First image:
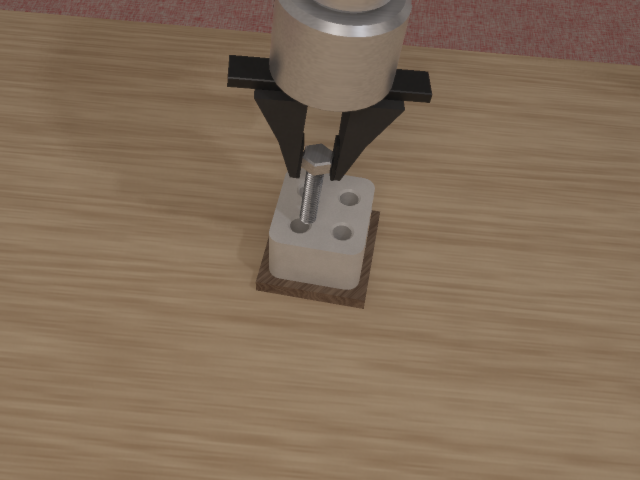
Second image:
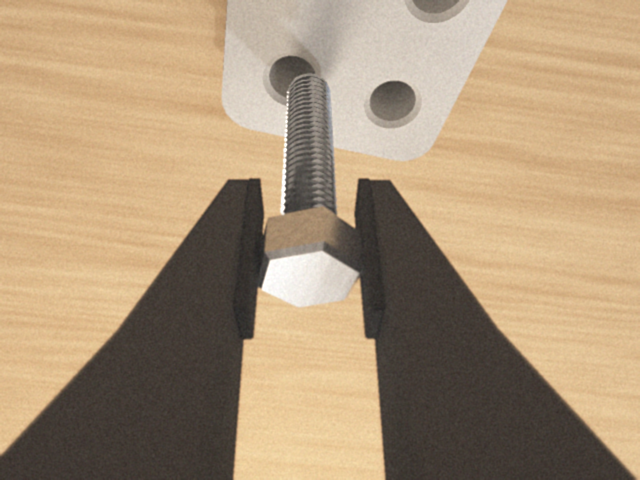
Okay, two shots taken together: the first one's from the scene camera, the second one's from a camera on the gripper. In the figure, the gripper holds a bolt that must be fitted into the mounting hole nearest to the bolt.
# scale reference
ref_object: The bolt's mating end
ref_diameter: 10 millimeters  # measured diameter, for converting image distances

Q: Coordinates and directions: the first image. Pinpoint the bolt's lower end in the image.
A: (307, 218)
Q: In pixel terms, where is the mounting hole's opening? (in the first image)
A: (299, 224)
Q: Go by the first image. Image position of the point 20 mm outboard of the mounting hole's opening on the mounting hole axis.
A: (300, 200)
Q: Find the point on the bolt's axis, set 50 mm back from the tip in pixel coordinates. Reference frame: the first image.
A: (317, 156)
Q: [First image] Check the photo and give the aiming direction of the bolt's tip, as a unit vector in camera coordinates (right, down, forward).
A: [-0.12, 0.61, 0.78]
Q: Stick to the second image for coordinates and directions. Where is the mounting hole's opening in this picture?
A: (292, 81)
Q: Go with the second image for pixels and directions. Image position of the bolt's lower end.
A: (309, 92)
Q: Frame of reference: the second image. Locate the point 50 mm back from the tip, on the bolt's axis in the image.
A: (309, 269)
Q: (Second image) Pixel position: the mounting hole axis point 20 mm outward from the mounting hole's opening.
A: (283, 132)
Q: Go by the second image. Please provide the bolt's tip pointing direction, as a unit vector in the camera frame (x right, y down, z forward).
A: [-0.02, -0.77, 0.64]
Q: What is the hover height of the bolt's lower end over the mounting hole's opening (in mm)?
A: 5 mm
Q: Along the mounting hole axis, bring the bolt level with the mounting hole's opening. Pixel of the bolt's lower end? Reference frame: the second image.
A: (310, 80)
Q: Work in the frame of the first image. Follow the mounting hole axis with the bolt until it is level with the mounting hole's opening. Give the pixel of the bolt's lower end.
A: (307, 223)
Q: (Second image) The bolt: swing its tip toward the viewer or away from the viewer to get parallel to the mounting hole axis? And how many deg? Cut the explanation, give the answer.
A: 0 degrees
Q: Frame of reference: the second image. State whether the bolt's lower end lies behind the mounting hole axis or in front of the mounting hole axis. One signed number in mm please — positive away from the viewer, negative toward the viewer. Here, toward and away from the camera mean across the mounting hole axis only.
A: -1
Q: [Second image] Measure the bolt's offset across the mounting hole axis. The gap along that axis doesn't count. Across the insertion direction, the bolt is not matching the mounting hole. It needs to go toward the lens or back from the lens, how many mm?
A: Back from the lens, 1 mm.
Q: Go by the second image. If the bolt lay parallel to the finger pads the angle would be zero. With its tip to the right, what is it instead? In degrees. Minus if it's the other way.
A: 0
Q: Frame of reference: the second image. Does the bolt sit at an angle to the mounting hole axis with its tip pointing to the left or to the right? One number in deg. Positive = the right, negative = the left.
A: -4
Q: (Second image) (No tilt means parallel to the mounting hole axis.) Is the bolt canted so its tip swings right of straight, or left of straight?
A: Left
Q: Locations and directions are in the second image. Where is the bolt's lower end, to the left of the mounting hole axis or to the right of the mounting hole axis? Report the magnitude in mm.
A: Right, 4 mm
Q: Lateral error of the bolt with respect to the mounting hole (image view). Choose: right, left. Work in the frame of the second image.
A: Right
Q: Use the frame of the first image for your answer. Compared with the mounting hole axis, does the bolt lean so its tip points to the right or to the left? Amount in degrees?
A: Left, 4 degrees
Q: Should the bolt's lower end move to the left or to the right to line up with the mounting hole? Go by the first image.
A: Left
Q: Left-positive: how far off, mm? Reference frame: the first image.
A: -4 mm
